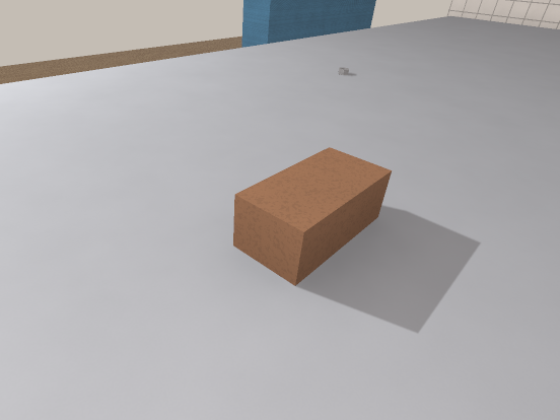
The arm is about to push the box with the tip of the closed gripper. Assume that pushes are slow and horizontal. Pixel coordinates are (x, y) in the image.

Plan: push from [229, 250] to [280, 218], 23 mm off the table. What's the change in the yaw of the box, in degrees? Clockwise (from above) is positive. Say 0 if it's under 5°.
0
